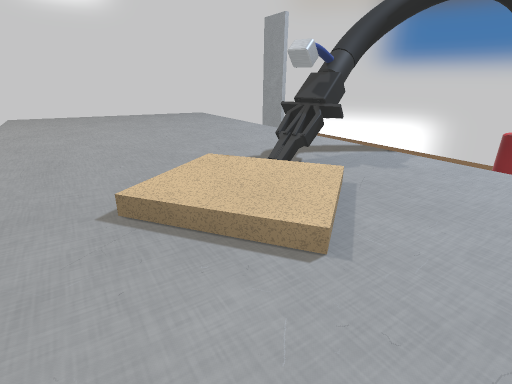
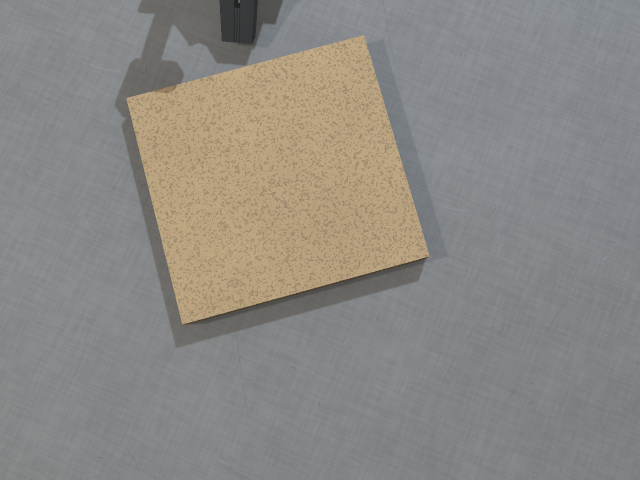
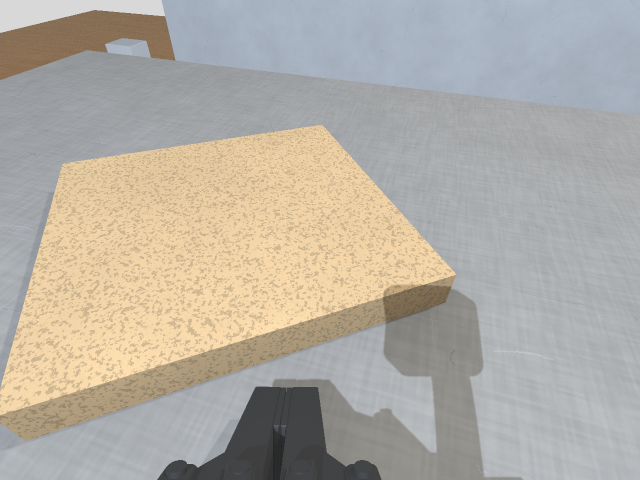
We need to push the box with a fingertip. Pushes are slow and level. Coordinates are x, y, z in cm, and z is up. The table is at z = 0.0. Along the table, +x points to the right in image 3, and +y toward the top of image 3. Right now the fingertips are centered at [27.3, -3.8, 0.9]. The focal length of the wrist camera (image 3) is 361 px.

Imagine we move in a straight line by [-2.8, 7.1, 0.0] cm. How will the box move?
It slides along with almost no turn.
